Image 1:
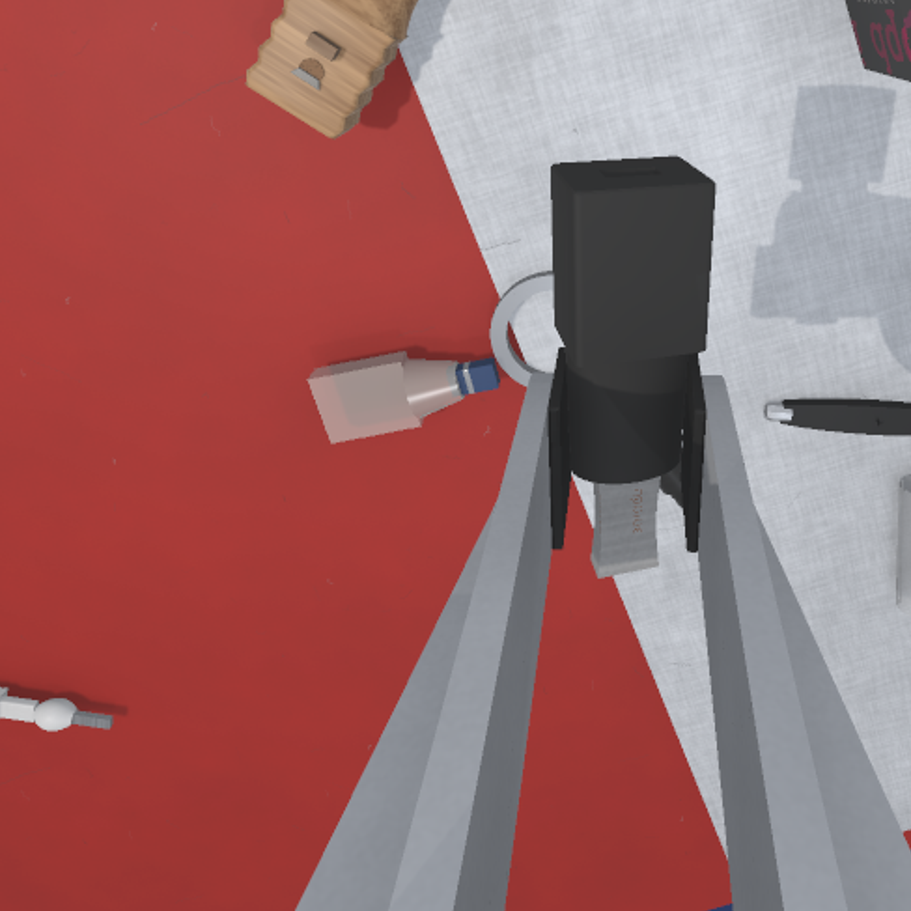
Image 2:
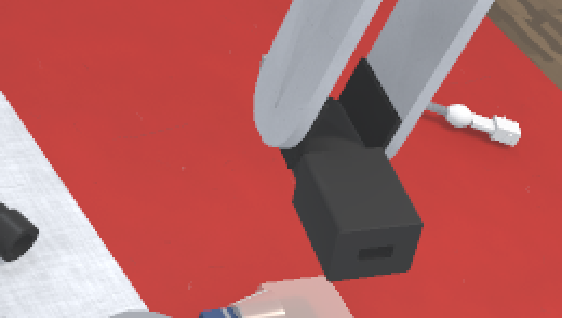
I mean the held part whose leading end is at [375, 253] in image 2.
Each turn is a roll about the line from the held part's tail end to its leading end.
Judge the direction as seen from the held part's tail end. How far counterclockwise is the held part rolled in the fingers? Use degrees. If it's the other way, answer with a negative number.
-17
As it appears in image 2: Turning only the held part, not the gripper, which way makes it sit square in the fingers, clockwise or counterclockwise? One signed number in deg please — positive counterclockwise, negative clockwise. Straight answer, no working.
-17
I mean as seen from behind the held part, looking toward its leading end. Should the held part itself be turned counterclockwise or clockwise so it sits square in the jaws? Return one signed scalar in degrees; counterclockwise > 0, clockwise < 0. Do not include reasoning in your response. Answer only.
17
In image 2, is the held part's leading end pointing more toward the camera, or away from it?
Toward
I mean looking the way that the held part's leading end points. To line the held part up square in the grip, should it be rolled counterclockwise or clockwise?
Counterclockwise
